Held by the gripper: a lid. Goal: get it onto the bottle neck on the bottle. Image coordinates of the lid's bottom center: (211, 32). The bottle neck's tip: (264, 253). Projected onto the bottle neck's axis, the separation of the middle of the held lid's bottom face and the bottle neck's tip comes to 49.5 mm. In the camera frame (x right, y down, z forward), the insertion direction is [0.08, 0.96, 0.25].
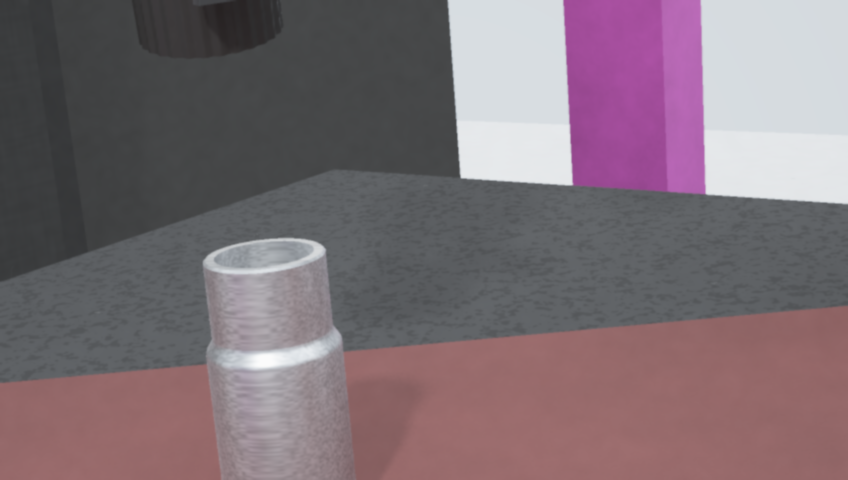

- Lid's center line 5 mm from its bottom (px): (208, 12)
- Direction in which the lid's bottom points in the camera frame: [0.07, 0.88, 0.48]
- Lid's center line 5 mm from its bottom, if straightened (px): (209, 11)
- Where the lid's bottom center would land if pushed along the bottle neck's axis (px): (235, 235)
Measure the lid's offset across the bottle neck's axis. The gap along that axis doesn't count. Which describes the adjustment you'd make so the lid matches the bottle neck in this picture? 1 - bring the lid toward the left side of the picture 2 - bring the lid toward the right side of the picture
2
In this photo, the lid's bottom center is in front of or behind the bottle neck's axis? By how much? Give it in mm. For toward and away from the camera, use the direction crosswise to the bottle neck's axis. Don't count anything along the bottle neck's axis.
20.6 mm behind
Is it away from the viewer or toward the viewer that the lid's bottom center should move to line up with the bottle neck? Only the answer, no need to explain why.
Toward
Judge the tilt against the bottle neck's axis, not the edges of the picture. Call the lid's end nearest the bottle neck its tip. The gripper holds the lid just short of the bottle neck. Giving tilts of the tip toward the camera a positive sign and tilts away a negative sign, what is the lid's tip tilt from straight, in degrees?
-13.7°
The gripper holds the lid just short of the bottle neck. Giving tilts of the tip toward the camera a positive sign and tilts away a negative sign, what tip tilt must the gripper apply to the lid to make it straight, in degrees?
+13.7°
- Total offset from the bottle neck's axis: 21.6 mm
